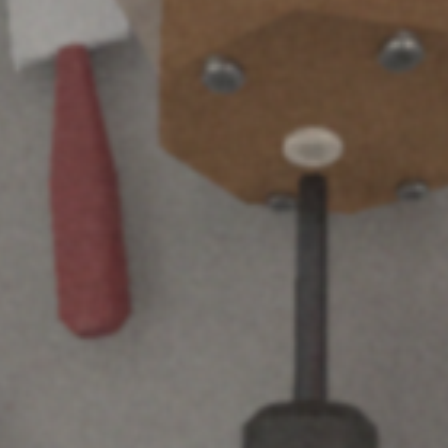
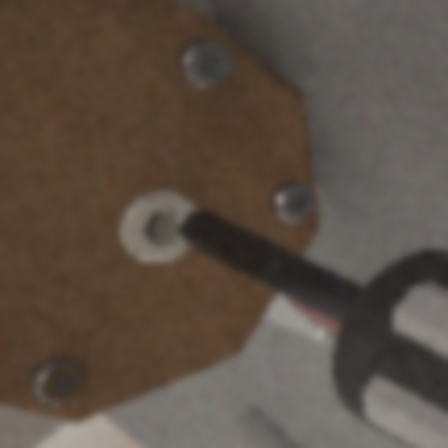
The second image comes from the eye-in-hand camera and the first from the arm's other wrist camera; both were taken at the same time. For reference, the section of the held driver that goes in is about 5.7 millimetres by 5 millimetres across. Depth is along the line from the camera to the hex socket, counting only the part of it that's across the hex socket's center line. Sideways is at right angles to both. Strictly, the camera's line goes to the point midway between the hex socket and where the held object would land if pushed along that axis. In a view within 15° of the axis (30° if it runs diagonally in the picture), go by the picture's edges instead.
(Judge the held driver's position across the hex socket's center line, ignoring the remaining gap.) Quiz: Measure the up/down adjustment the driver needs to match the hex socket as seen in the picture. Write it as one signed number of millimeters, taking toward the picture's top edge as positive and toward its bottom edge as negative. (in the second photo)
-2 mm
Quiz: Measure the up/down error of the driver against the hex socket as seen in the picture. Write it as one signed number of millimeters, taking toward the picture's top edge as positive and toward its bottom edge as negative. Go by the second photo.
+2 mm
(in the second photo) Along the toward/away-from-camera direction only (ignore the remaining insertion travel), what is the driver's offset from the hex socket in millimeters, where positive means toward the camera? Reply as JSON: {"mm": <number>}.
{"mm": -1}
